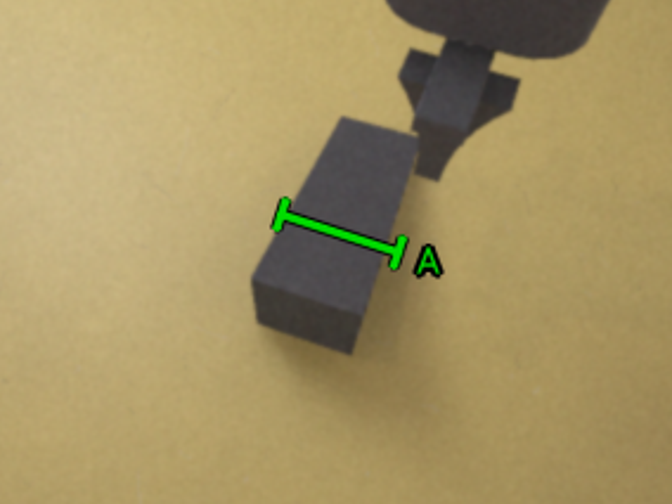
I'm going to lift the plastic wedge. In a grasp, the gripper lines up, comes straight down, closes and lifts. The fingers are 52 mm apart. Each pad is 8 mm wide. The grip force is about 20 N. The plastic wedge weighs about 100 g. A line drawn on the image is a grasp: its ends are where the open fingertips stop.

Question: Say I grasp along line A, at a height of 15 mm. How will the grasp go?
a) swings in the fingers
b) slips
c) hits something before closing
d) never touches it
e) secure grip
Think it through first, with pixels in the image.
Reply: Open fingertips: (281, 214) and (398, 252)
Way in: clear.
The fingers overlap it by 15 mm from their tips.
Width at the pads: 41 mm
Once gripped, the pads press on it head-on.
Weight: about 100 g
Center of mass: (336, 239), 3 mm horizontally from the middle of where it's gripped
The pads can hold that.
Answer: e
